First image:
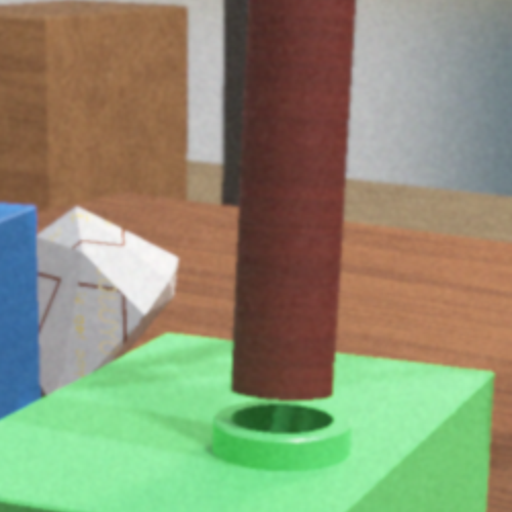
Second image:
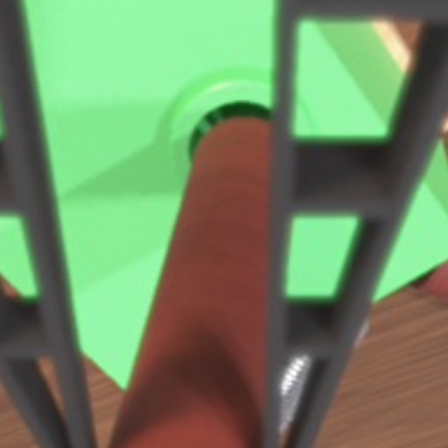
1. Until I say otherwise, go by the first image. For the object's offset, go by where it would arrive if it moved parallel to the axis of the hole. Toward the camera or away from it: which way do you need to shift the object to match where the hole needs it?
Away

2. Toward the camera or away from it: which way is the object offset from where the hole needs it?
Toward

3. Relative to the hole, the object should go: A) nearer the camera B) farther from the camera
B

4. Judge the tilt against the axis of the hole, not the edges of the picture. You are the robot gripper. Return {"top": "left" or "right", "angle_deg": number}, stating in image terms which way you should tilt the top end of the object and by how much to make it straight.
{"top": "left", "angle_deg": 1.7}

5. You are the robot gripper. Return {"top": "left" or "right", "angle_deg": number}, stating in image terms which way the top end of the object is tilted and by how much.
{"top": "right", "angle_deg": 1.7}

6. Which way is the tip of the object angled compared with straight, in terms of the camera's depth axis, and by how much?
Toward the camera, 7.1°
